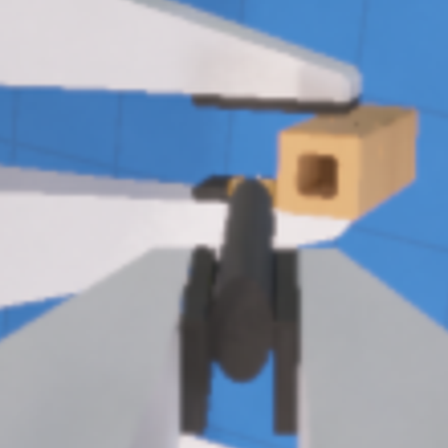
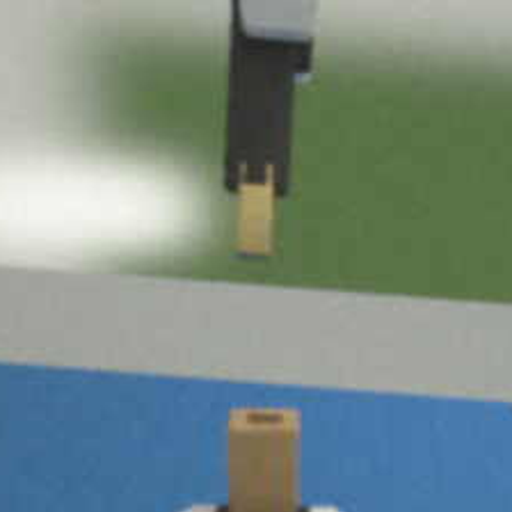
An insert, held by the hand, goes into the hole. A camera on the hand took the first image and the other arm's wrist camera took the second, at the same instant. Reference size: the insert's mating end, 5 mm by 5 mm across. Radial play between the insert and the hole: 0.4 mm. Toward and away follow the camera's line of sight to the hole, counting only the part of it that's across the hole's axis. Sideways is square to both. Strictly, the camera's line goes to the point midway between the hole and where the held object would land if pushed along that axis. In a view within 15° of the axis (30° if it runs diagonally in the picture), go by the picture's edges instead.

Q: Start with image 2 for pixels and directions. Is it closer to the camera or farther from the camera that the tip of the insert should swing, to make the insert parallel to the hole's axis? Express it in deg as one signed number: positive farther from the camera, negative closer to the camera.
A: 20
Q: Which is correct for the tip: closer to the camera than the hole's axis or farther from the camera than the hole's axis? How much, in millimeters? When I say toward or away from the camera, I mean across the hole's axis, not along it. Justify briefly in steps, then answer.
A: Image 2: tip at (252, 256), hole at (263, 418)
Image 1: tip at (252, 199), hole at (317, 175)
Let g be the gap along the axis, d the offset away from image 2's camera, and s the offset to the right in image 2
s ≈ -1.6 mm
In image 2 it looks 23.4 mm out along the axis: 0.95 g + 0.3 d = 23.4
In image 1 it looks 7.7 mm out along the axis: 0.36 g - 0.81 d + 0.46 s = 7.7
Solving: g = 24.5 mm, d = 0.5 mm
=> Farther, 0.5 mm
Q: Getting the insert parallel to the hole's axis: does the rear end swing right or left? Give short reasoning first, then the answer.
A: Tip at (252, 256)
20 mm back along its center line: (259, 113)
If it were straight, that would be at (251, 100)
The difference has a component of 7.9 px right
At about 7.21 px/mm, that's 7.9 / 7.21 = 1.1 mm
Its rear end leans asin(1.1 / 20) = 3° that way, so its tip points left
=> Left
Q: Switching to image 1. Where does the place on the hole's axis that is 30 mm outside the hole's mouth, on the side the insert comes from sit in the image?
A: (229, 222)
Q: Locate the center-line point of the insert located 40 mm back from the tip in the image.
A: (242, 314)
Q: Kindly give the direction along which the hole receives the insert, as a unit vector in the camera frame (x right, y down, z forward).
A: [0.29, -0.27, 0.92]
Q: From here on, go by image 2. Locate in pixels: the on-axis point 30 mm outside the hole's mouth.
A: (263, 215)
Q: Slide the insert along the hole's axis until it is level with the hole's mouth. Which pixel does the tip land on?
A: (254, 417)
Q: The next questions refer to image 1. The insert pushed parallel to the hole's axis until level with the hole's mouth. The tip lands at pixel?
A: (321, 164)
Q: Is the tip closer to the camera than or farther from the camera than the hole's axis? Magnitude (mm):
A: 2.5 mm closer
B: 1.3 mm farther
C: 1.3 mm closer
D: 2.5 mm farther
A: C
